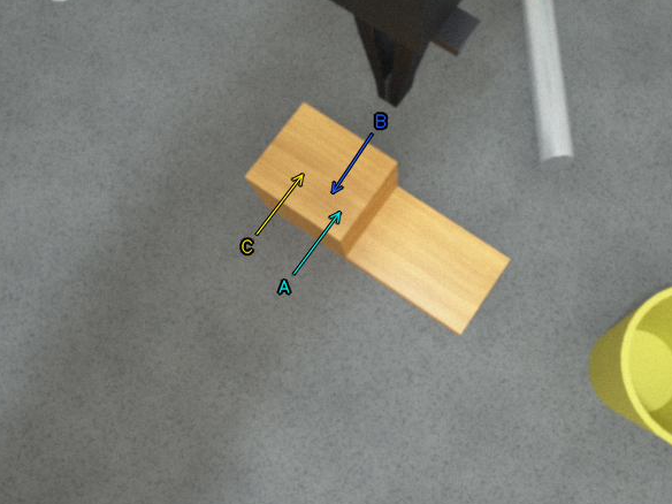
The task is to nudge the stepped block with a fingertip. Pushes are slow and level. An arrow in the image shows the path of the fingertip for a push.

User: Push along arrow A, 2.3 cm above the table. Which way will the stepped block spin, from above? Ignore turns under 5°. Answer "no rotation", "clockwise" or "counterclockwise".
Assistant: no rotation
